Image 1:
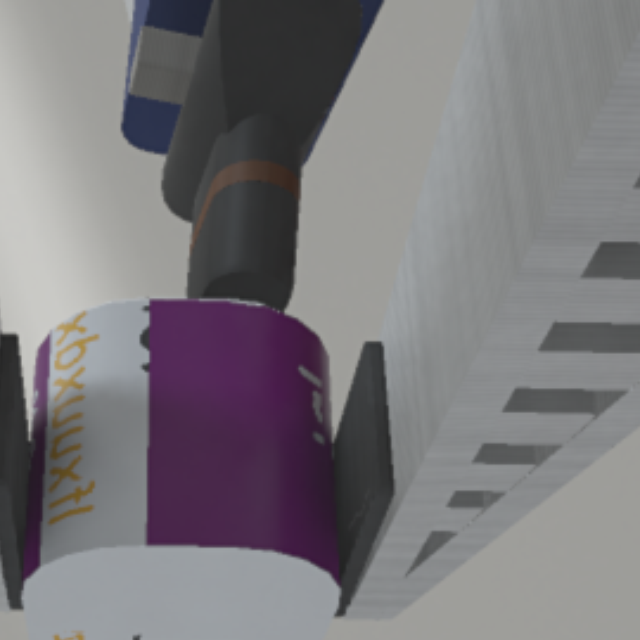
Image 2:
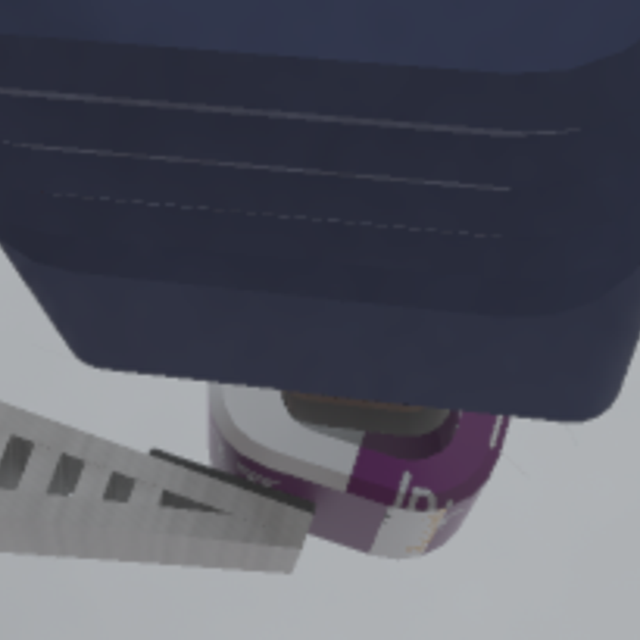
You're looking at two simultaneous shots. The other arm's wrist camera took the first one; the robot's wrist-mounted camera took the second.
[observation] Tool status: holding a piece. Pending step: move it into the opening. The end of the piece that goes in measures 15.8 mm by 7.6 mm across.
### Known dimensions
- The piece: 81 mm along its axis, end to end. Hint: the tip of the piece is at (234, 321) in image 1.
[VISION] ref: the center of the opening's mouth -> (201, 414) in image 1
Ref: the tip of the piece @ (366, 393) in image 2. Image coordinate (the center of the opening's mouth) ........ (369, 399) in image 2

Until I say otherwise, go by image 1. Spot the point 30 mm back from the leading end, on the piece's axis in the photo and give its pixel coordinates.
(257, 29)
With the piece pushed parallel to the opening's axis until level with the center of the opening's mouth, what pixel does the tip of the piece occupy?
(236, 412)
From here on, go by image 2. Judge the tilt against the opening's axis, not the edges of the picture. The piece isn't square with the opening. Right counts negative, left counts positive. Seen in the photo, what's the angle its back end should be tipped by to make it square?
-7°
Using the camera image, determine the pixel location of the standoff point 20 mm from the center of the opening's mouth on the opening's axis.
(392, 322)
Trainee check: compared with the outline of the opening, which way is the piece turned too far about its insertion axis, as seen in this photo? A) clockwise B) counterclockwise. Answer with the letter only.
B
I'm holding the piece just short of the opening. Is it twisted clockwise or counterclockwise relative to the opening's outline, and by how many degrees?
Counterclockwise, 9 degrees.
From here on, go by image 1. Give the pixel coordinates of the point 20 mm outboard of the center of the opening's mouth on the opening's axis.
(200, 225)
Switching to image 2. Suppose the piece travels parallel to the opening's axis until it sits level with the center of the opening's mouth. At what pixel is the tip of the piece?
(357, 425)
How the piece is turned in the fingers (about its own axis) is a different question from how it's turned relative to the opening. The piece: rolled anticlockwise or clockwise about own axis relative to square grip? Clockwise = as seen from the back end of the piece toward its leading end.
clockwise
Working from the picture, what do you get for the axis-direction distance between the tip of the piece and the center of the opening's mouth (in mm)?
9.3 mm
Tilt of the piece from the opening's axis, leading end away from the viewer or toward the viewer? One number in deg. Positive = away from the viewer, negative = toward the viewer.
4
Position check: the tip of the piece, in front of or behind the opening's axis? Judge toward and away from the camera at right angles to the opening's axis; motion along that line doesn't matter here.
in front
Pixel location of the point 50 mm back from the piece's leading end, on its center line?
(330, 140)
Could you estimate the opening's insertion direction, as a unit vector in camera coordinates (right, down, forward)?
[-0.02, 0.37, 0.93]
